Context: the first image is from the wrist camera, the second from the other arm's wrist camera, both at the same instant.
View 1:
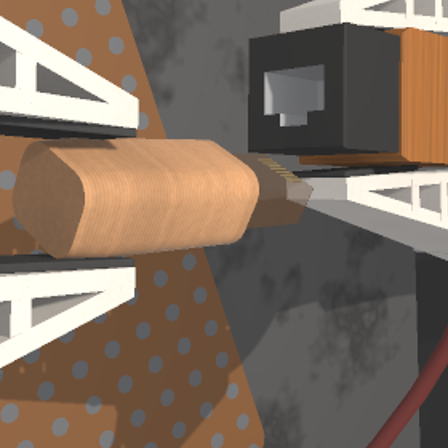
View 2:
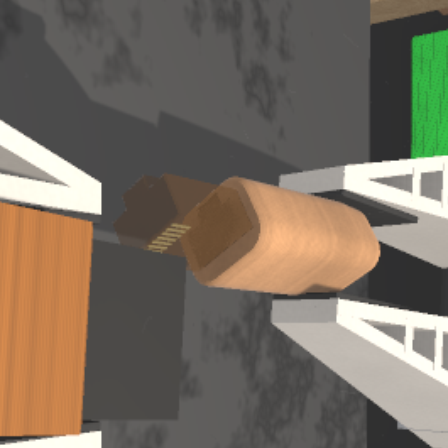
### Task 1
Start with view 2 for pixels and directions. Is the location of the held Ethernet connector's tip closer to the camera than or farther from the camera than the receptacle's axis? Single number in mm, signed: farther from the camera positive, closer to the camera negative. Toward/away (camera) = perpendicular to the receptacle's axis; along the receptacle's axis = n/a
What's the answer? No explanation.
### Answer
3
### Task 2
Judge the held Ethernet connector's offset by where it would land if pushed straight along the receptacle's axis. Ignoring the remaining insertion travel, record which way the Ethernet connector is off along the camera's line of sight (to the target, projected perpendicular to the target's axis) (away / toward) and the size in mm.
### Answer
Away, 3 mm
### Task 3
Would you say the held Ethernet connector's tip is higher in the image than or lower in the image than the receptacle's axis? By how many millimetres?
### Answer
Higher, 16 mm
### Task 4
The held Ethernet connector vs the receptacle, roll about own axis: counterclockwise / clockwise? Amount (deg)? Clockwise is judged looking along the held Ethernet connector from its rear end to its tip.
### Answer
Clockwise, 29.6°
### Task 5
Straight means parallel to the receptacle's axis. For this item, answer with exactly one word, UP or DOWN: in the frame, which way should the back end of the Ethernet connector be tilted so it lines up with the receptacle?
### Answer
DOWN
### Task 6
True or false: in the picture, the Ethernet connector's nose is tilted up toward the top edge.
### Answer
False
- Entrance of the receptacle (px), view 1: (293, 90)
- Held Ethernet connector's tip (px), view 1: (281, 187)
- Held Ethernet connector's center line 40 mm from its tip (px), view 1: (88, 197)
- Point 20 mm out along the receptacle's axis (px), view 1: (210, 77)
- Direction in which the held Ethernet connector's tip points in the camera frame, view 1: [0.71, -0.04, 0.70]
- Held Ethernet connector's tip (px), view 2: (144, 218)
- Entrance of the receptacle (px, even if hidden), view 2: (127, 338)
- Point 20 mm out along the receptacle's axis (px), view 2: (227, 347)
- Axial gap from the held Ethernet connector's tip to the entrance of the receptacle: 2 mm
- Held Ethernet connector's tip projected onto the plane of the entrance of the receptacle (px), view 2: (131, 215)
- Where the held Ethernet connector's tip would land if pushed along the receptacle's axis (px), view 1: (290, 188)
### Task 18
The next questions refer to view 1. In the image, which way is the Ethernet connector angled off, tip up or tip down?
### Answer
Tip up
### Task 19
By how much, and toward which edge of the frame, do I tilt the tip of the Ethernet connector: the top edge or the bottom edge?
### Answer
2.4° toward the bottom edge
